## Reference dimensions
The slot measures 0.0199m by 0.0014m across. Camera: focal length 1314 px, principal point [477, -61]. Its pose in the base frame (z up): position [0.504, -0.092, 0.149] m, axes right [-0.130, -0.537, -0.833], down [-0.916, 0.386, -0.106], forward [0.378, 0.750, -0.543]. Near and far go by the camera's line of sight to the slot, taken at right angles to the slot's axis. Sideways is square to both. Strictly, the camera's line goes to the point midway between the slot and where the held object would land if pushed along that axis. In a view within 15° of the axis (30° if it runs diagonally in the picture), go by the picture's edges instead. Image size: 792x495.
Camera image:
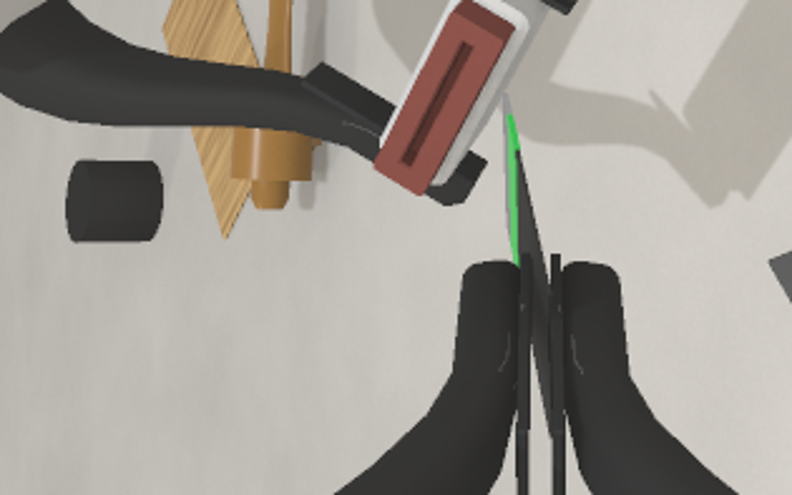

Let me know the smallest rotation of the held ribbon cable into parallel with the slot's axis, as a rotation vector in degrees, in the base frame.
[-15, 22, 0]

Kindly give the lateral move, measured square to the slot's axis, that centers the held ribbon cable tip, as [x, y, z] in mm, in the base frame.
[4.1, 8.7, 8.0]

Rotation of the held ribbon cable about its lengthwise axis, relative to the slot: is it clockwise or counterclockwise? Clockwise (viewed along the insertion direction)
counterclockwise

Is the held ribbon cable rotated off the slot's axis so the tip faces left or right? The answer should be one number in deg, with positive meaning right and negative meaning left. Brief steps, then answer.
Tip at [507, 160]
20 mm back along its center line: [533, 284]
If it were straight, that would be at [448, 251]
The difference has a component of 89.0 px right
At about 9.94 px/mm, that's 89.0 / 9.94 = 9.0 mm
Its tail end leans asin(9.0 / 20) = 27° that way, so its tip points left
Final answer: -27

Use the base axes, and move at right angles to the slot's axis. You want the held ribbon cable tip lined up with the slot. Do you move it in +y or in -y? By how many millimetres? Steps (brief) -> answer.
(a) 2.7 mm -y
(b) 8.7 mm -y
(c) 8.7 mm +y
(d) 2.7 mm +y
Move right ≈ -10.6 mm, along [-0.67, -0.27, -0.69]
Move away from the camera ≈ 6.6 mm, along [-0.46, 0.88, 0.10]
y: -10.6 × -0.27 + 6.6 × 0.88 = 8.7 mm
Final answer: c

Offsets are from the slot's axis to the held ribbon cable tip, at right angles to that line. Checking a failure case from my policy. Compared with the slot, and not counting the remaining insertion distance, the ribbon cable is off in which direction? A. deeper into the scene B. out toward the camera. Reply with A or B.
B
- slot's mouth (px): [435, 107]
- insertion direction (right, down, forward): [0.32, -0.31, 0.90]
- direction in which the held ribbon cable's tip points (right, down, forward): [-0.11, -0.49, 0.87]
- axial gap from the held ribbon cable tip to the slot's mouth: 10.3 mm
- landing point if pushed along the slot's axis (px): [532, 121]
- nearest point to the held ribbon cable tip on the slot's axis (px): [405, 144]
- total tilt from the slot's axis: 27°
